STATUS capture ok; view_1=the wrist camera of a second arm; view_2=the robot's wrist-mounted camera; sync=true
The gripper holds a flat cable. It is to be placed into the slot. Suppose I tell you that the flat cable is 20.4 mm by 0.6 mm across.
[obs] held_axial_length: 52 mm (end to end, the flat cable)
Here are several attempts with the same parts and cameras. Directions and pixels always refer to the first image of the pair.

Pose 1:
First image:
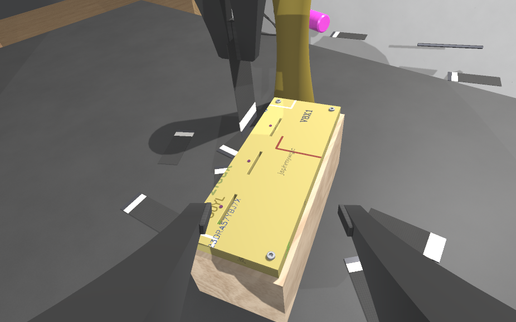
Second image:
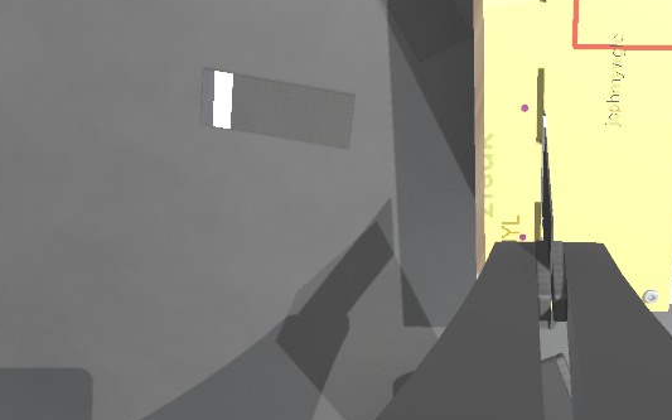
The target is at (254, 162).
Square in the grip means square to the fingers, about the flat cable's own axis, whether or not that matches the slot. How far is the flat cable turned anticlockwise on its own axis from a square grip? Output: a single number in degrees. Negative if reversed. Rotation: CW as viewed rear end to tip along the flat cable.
0

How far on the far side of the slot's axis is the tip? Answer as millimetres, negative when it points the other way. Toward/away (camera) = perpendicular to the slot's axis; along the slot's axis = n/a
0.0

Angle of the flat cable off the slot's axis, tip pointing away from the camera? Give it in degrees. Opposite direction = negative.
0
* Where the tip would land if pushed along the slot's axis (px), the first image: (254, 162)
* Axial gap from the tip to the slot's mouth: 29.0 mm

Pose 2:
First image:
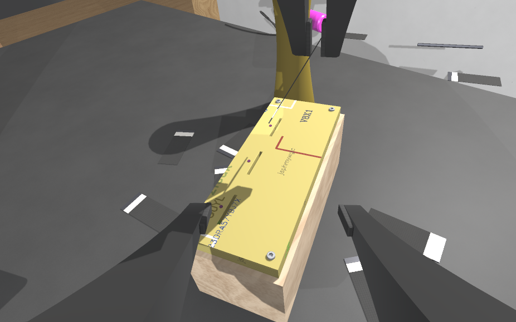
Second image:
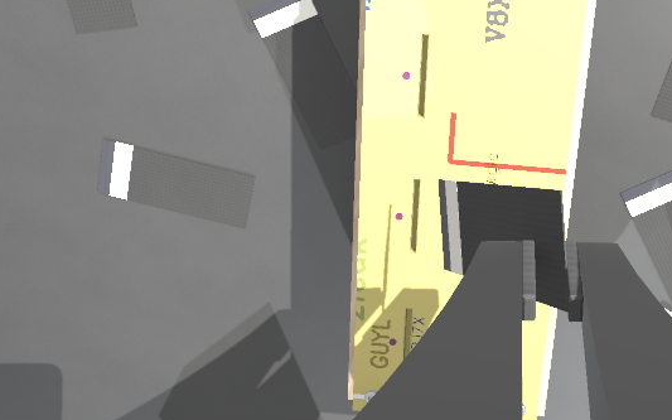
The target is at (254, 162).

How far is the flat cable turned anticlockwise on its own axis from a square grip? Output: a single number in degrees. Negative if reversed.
5

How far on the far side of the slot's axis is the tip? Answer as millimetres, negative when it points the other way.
7.0

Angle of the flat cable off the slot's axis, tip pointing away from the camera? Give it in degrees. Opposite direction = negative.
-7
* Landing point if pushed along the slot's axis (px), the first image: (275, 152)
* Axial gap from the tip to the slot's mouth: 28.2 mm

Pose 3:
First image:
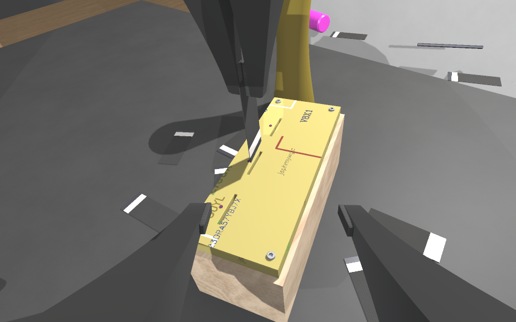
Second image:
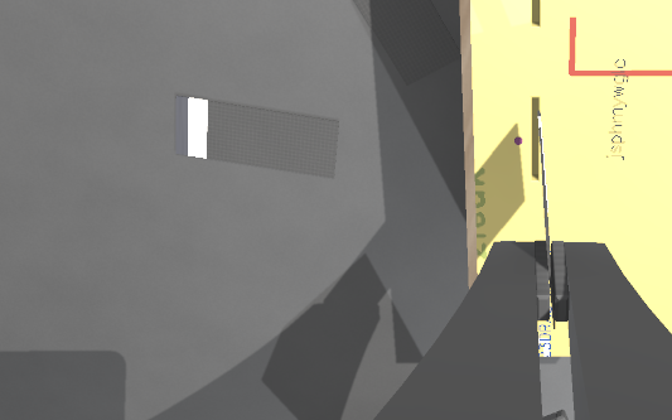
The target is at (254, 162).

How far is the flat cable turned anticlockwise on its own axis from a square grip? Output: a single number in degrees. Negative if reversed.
6

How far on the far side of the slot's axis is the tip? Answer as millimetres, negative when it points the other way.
0.1

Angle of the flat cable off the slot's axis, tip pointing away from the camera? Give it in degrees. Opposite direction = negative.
0
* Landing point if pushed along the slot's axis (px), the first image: (257, 162)
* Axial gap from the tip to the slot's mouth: 9.1 mm

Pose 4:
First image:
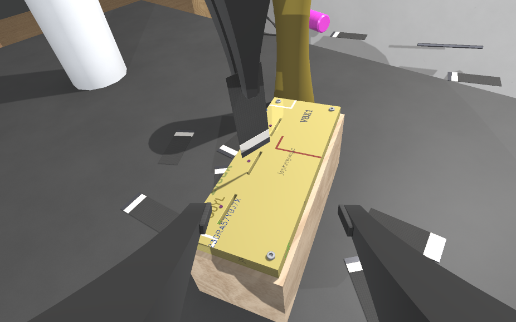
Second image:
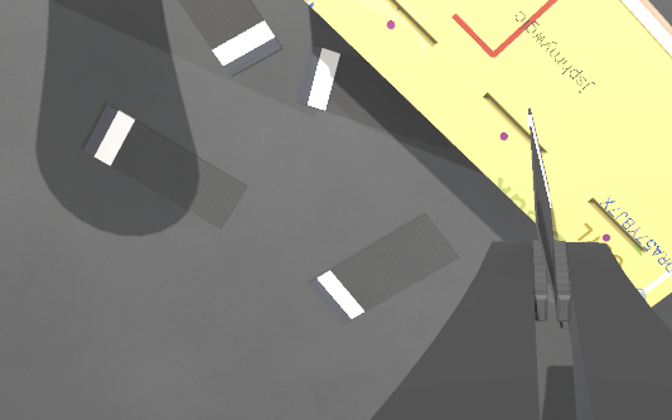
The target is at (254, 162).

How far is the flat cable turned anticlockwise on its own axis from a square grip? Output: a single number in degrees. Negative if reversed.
13

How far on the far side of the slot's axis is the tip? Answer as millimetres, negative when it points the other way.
-5.2

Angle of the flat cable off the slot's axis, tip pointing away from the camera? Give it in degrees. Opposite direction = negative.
2
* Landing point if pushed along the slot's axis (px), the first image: (258, 167)
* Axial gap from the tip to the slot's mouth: 15.4 mm
